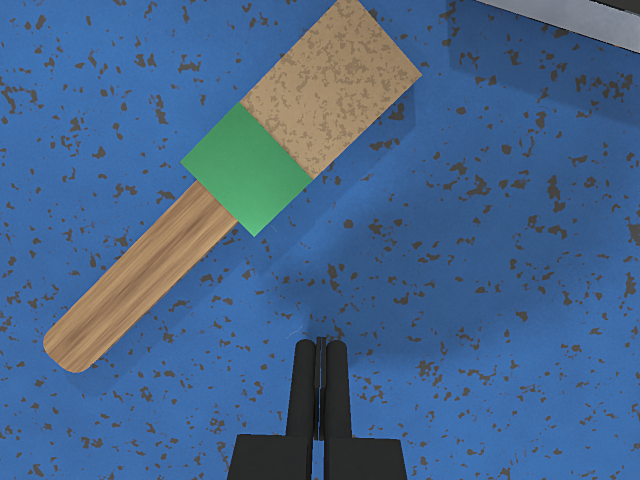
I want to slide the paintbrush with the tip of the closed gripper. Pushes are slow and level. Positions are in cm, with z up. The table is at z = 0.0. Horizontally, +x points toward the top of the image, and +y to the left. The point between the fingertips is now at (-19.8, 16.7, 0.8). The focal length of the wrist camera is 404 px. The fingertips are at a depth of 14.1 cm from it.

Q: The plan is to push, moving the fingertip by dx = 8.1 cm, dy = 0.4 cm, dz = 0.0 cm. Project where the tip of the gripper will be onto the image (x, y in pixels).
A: (308, 122)

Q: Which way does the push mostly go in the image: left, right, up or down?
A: up

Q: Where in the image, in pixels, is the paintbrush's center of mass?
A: (229, 191)

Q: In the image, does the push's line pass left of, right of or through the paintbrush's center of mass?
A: Right of it

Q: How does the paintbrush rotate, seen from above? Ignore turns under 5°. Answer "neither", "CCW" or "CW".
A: CCW
